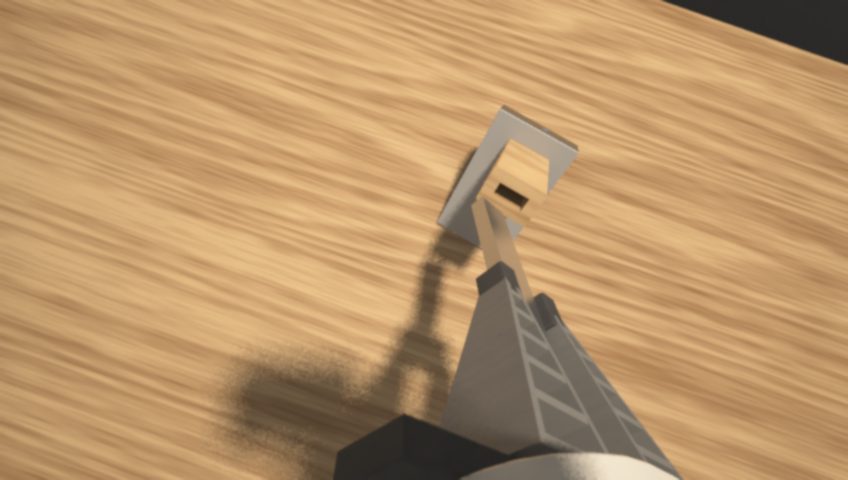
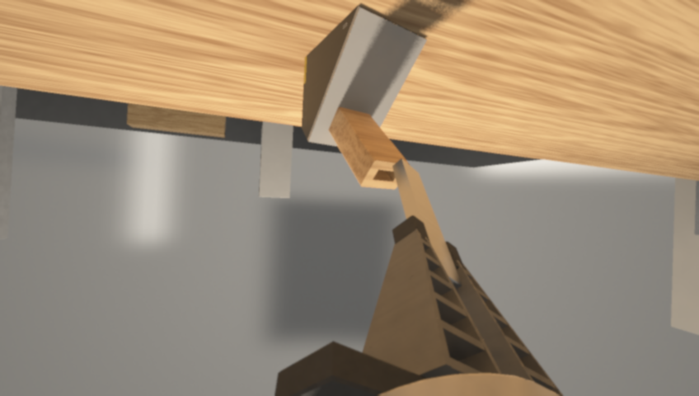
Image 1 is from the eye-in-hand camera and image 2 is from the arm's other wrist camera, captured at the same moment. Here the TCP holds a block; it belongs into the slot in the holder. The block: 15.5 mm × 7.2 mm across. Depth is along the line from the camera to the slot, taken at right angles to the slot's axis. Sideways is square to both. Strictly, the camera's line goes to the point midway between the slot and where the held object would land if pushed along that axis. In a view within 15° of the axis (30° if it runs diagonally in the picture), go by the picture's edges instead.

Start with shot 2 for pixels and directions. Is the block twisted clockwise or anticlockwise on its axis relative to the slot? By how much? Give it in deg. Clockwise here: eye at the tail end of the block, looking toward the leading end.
19 degrees clockwise

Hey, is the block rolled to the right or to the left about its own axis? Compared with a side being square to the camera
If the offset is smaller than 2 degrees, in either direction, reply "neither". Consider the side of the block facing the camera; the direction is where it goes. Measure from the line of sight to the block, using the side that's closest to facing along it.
Left

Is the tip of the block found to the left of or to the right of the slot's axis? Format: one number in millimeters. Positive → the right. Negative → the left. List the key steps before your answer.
Leading end at (405, 169), slot at (386, 175)
Gap along the axis ≈ 4.3 mm
Pushed straight in, it lands at (402, 164)
Its miss has a component of 19.5 px to the right
Scale that way ≈ 1.67 px/mm
Offset = 19.5 / 1.67 = 11.7 mm
=> 11.7

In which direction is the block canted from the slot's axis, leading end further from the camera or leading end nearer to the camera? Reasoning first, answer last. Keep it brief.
If it were straight, the block would be seen about 53° from end-on
It's seen about 35° from end-on
Its tail end leans 53 - 35 = 18° nearer to the camera, so its leading end points further from the camera
=> Further
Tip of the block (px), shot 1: (487, 209)
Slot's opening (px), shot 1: (510, 197)
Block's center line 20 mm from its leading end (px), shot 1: (494, 233)
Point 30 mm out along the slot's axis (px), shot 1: (502, 222)
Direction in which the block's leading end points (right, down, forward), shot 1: [-0.02, -0.62, 0.79]
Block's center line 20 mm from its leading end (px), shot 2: (412, 189)
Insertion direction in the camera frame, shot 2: [-0.36, -0.69, 0.63]
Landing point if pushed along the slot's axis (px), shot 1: (488, 205)

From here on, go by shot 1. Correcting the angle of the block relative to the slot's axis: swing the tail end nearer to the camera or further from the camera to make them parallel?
Nearer
